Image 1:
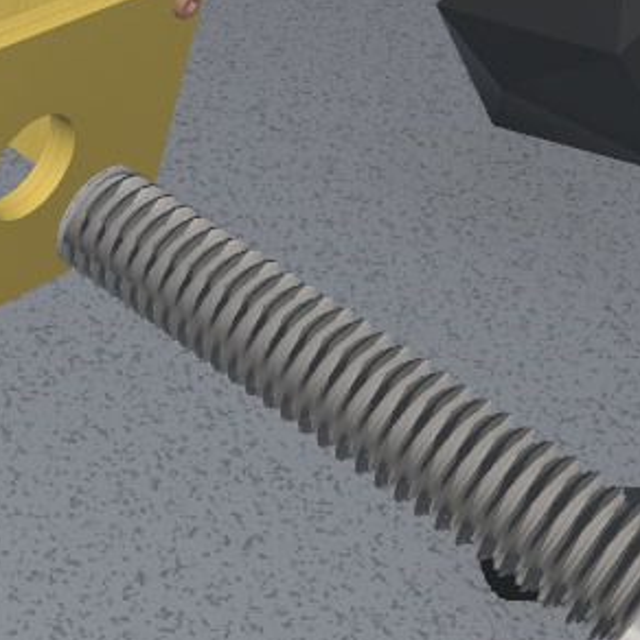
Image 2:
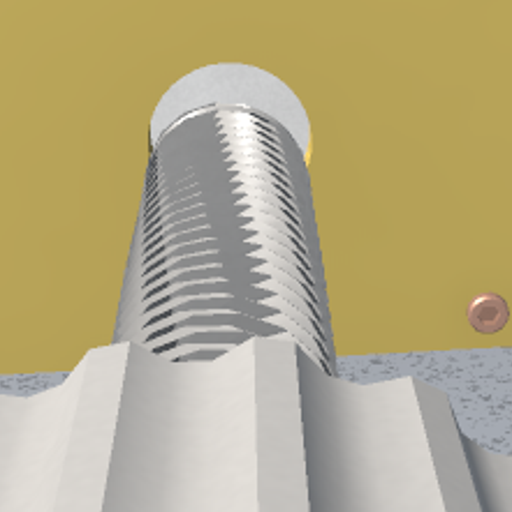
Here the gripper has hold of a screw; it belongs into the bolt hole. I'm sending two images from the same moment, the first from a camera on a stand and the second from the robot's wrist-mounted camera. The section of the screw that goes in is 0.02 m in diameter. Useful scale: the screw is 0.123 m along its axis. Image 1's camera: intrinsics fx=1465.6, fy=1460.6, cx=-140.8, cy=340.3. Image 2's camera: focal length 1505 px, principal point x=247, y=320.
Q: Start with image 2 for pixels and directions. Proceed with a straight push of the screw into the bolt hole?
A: Yes. It's lined up and straight, so slide it straight in.
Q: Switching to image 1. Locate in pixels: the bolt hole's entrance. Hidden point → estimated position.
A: x=31, y=168
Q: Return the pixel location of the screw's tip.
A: x=94, y=213
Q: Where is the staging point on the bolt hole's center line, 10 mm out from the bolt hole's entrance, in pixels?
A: x=72, y=196
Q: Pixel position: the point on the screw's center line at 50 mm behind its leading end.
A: x=334, y=377
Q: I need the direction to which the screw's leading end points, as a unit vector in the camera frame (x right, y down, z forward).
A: [-0.64, -0.55, 0.54]
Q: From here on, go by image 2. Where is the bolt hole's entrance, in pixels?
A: x=229, y=143
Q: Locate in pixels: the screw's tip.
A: x=226, y=179
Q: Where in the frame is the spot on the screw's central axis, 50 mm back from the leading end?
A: x=222, y=344
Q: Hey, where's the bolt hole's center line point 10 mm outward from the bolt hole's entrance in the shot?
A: x=229, y=165
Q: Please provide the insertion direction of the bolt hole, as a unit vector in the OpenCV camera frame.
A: [-0.01, -0.38, 0.92]
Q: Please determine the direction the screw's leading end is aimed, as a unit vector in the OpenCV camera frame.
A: [-0.01, -0.38, 0.92]
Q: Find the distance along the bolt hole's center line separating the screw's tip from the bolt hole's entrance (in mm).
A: 15.4 mm
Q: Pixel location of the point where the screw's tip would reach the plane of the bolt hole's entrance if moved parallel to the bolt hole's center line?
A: x=227, y=144
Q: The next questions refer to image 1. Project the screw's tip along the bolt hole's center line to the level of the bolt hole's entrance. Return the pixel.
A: x=30, y=169
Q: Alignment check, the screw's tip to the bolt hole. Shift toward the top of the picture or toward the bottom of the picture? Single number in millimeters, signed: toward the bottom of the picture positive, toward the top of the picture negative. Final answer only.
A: -0.3
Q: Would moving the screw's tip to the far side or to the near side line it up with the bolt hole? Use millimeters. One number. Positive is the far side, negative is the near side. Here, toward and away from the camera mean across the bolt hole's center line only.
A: 0.1
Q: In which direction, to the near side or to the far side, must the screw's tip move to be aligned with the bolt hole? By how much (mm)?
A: far side, 0.1 mm
